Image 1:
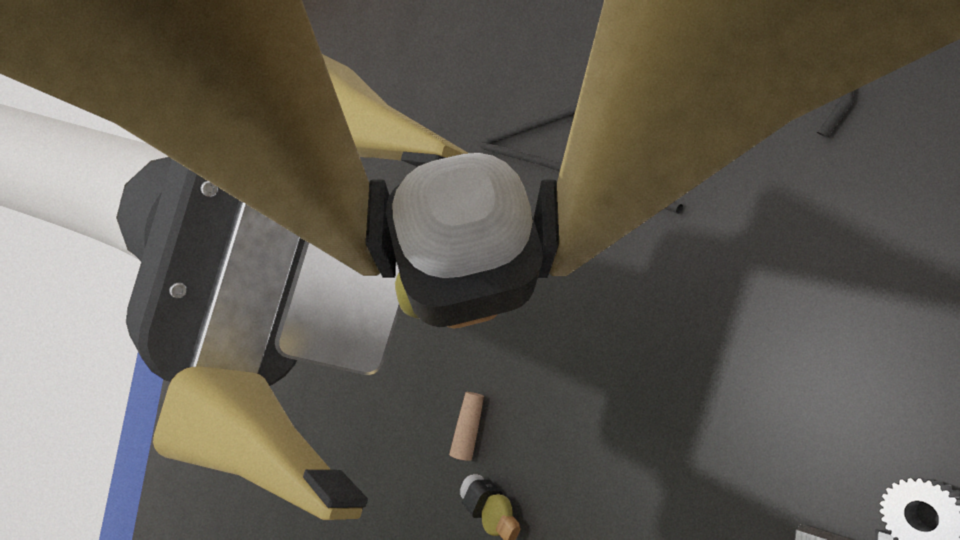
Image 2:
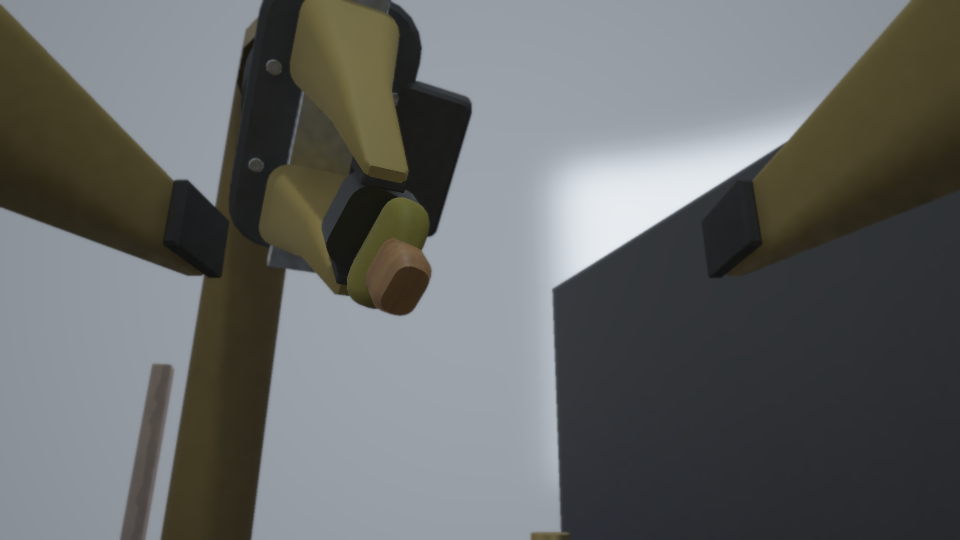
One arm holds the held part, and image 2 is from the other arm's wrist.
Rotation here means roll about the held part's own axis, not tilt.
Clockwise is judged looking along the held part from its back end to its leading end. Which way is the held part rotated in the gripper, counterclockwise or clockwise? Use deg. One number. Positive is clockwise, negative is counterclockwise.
-14
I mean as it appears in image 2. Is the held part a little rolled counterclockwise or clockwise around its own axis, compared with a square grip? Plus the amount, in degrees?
14 degrees clockwise
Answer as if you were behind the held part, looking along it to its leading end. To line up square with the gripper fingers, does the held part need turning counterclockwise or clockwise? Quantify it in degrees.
14 degrees clockwise
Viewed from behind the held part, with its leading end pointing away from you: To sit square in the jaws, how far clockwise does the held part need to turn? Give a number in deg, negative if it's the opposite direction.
+14
